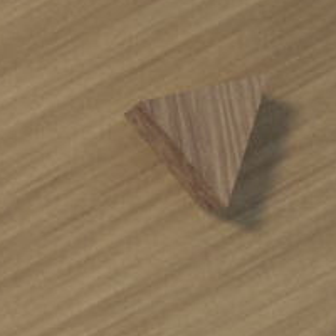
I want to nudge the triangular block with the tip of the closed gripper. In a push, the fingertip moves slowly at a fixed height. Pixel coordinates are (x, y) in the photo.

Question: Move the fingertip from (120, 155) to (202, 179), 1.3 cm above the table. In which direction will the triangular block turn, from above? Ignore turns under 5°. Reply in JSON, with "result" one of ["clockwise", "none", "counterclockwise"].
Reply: {"result": "counterclockwise"}
